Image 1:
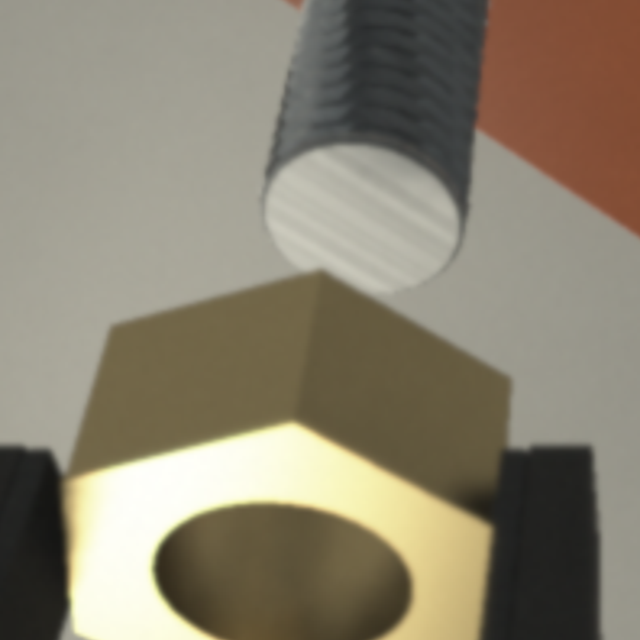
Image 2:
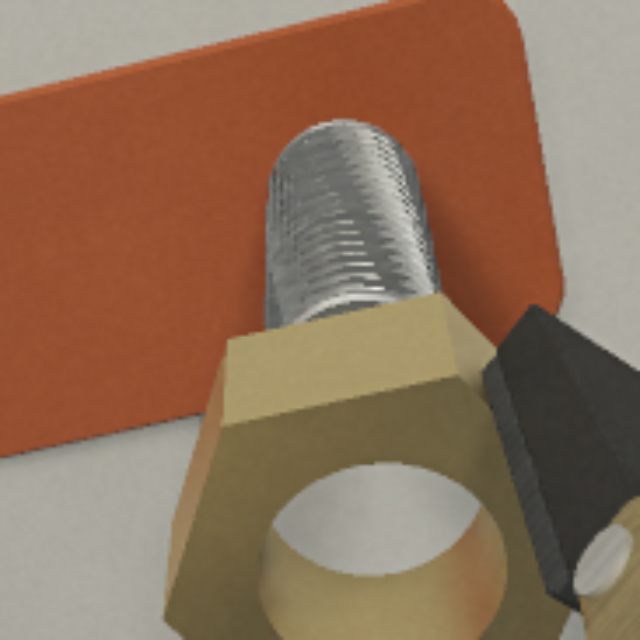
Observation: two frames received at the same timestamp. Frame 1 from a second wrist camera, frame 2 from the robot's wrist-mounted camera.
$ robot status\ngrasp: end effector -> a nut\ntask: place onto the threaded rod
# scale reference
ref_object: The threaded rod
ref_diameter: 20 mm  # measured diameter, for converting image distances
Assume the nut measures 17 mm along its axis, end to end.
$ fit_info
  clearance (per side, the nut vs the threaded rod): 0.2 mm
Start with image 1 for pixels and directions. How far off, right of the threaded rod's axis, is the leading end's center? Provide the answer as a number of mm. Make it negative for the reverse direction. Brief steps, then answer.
Leading end at [311, 426], threaded rod at [362, 222]
Gap along the axis ≈ 25.1 mm
Pushed straight on, it lands at [344, 235]
Its miss has a component of 15.6 px left
Scale that way ≈ 10.79 px/mm
Offset = 15.6 / 10.79 = 1.4 mm
=> -1.4

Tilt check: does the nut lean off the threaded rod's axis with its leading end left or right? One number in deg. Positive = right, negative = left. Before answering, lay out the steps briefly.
Leading end at [311, 426]
10 mm back along its center line: [295, 515]
If it were straight, that would be at [295, 515]
The difference has a component of 0.2 px right
At about 12.65 px/mm, that's 0.2 / 12.65 = 0.0 mm
Its back end leans asin(0.0 / 10) = 0° that way
=> 0

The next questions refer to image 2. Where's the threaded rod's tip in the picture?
[362, 383]

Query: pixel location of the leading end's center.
[372, 477]

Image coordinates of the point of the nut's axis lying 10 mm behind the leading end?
[377, 532]

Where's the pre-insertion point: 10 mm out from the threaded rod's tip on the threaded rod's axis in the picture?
[366, 427]

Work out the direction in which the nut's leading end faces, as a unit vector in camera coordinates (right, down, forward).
[0.00, -0.52, 0.86]

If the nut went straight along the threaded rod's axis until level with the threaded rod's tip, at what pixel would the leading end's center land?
[360, 361]

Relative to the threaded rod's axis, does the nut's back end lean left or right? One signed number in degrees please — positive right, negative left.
0
